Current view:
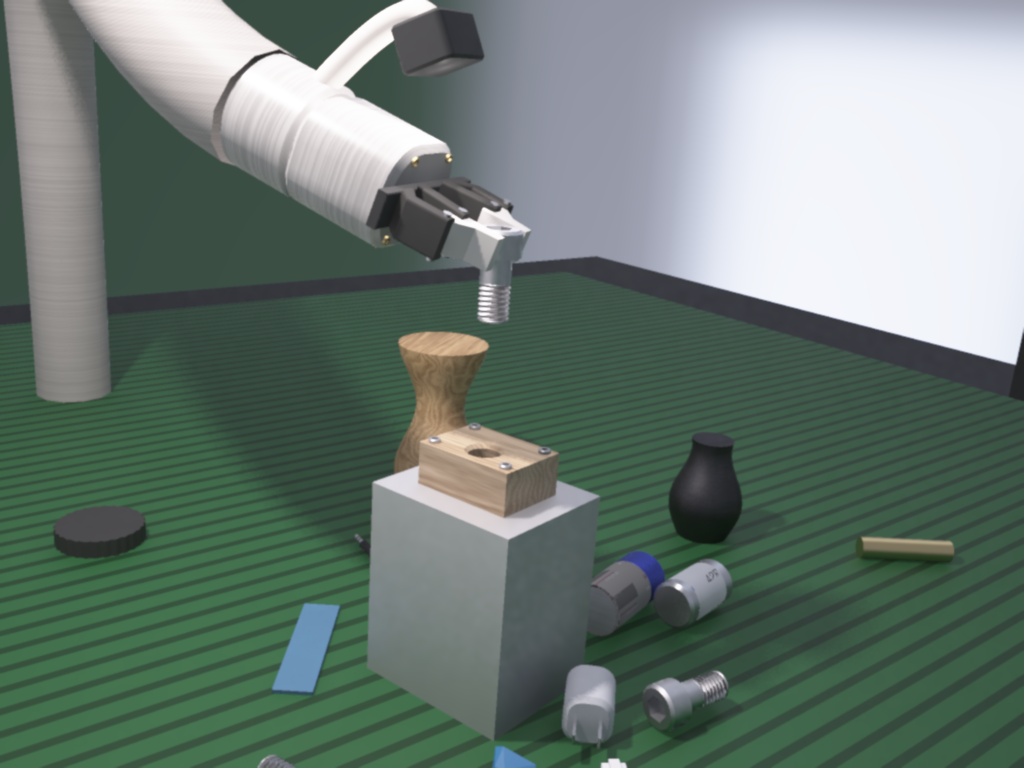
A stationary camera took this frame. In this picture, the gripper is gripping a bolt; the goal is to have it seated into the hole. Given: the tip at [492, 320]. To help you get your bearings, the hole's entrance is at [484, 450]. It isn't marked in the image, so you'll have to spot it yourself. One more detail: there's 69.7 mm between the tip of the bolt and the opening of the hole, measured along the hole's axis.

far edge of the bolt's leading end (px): [492, 316]
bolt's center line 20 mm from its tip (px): [495, 280]
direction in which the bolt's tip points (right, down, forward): [-0.06, 0.96, 0.29]
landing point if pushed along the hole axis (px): [484, 450]
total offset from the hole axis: 0 mm
